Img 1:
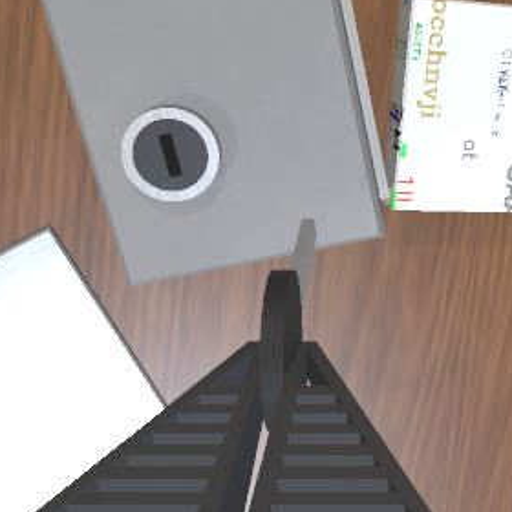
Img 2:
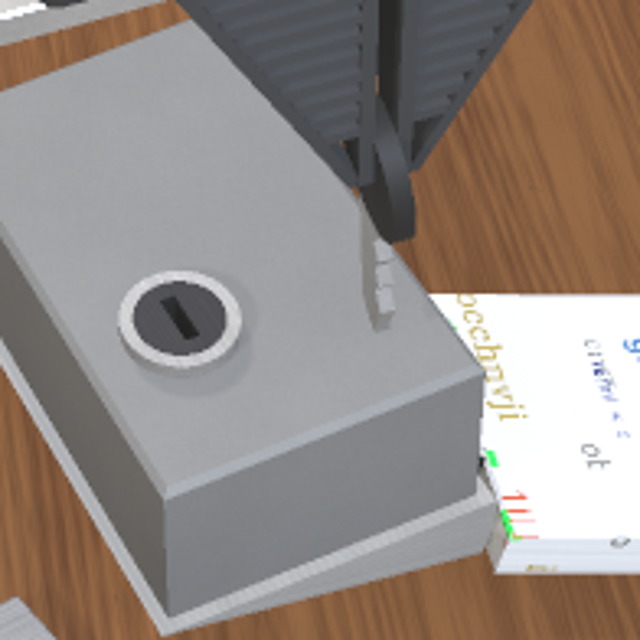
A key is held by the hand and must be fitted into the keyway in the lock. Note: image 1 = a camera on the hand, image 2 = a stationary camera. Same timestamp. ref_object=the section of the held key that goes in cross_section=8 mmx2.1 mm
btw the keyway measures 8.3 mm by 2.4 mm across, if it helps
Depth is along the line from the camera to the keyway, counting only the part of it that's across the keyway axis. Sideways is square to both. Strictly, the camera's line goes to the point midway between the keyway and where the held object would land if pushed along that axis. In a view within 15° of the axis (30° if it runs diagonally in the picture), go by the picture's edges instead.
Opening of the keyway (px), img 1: (170, 155)
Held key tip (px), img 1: (310, 231)
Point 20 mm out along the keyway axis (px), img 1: (149, 185)
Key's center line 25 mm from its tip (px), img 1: (295, 293)
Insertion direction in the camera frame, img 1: [-0.07, -0.32, 0.95]
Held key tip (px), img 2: (379, 324)
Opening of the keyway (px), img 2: (179, 318)
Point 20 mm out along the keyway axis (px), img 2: (177, 235)
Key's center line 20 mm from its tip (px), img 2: (377, 249)
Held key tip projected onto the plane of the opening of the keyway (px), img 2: (378, 350)
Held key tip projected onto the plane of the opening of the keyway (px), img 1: (311, 220)

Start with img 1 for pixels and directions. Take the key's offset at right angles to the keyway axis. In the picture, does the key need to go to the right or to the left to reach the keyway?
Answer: It needs to go to the left.

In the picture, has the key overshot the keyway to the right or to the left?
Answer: It has overshot to the right.

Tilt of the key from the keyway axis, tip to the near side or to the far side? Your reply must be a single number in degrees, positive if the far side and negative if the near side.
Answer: -5.4

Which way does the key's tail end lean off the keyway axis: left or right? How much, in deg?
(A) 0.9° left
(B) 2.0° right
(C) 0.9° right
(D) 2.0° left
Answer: D

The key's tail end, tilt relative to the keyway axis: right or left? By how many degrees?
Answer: 2.0° left

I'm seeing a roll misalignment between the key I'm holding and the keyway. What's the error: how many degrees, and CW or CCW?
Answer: 10.3° CW

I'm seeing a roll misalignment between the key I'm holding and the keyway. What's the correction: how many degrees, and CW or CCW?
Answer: 10.3° CCW

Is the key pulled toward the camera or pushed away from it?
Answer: pushed

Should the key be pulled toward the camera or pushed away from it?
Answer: pulled
